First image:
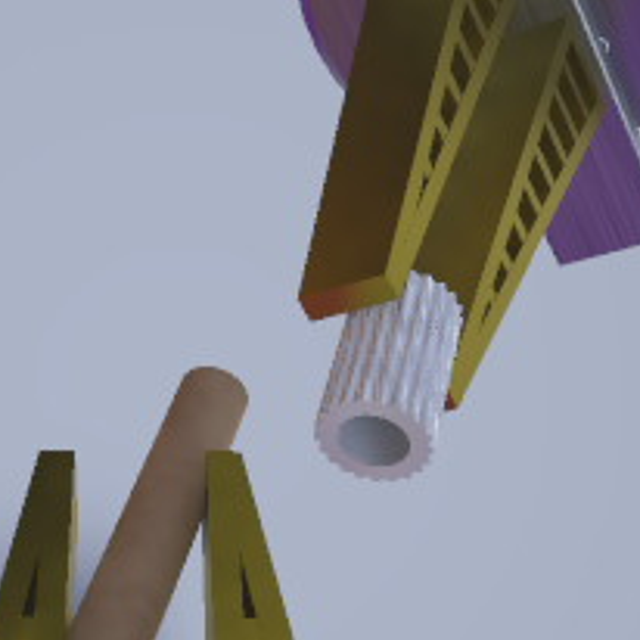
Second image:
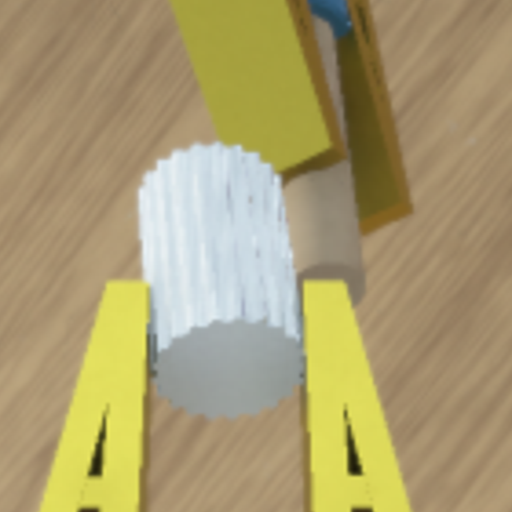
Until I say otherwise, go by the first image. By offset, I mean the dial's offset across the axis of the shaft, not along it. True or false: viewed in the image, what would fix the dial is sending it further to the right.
False
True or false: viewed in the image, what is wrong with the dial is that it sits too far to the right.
True
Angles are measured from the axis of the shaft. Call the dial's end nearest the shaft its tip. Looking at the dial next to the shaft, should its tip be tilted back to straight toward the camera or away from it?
Its tip should be tilted back toward the camera.
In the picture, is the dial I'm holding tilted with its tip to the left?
No
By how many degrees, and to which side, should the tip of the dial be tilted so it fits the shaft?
1.8° to the left
